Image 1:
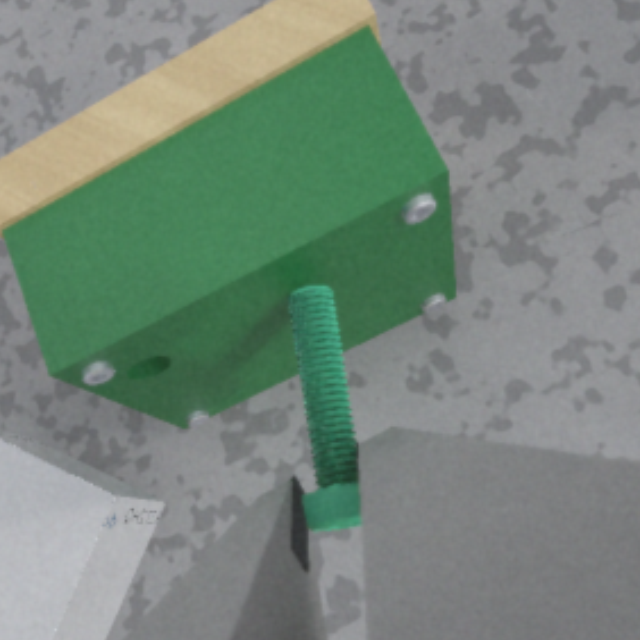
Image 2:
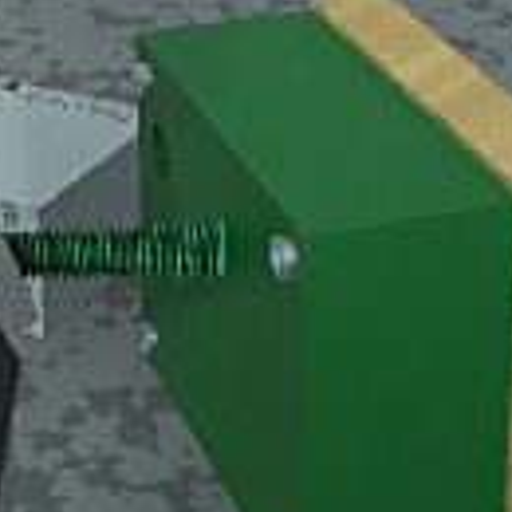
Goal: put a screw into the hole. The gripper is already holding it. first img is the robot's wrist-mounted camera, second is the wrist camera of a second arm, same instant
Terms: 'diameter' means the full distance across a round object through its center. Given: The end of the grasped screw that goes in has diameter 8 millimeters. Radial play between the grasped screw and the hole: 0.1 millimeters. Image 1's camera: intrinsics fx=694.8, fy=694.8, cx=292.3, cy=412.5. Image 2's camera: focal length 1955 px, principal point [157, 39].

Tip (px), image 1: [309, 294]
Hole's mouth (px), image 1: [149, 368]
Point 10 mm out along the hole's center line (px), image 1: [168, 418]
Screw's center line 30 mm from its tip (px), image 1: [337, 467]
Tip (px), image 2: [223, 250]
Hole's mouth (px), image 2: [159, 151]
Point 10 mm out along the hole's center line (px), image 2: [94, 161]
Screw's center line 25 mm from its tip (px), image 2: [34, 254]
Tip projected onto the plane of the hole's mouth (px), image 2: [230, 249]
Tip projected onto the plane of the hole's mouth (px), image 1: [307, 289]

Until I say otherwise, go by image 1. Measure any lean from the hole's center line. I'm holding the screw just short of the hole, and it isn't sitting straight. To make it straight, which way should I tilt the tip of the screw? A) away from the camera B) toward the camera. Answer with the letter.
A

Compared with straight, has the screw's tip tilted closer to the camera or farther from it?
Closer to the camera.

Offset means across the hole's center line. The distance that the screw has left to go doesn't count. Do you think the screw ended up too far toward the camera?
Yes

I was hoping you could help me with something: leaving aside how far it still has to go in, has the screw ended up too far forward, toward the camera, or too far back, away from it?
forward

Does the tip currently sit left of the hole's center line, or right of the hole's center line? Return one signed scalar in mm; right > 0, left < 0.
30.5
